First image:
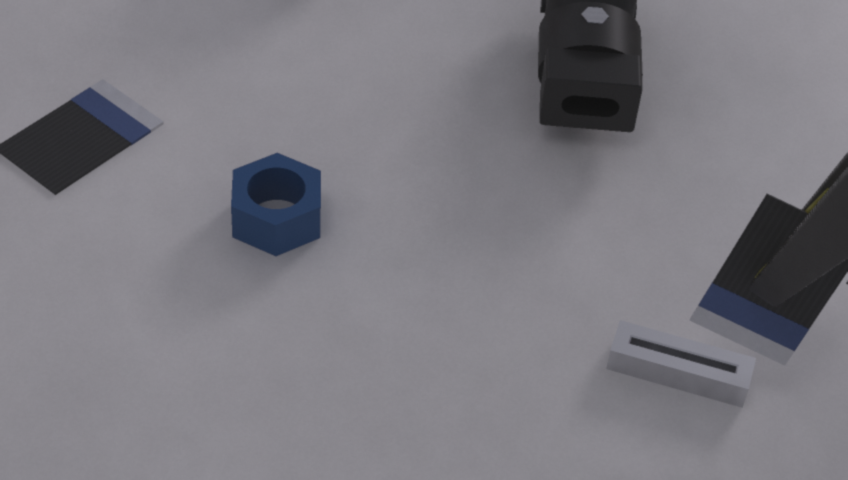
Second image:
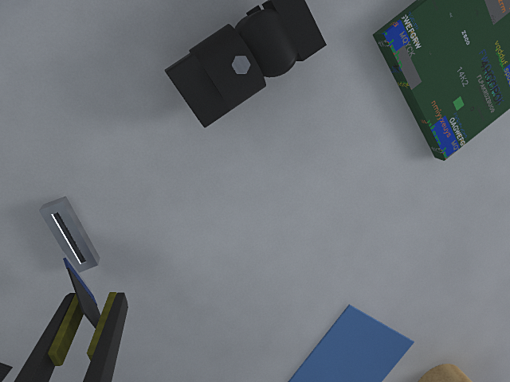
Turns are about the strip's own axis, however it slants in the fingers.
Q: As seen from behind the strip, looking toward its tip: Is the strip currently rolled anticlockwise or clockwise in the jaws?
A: Anticlockwise
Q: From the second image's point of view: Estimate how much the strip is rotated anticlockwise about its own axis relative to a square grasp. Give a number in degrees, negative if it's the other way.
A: 14
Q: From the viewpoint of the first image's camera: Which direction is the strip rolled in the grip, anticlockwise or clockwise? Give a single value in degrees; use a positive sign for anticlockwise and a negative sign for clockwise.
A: 14
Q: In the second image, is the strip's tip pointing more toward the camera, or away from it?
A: Away
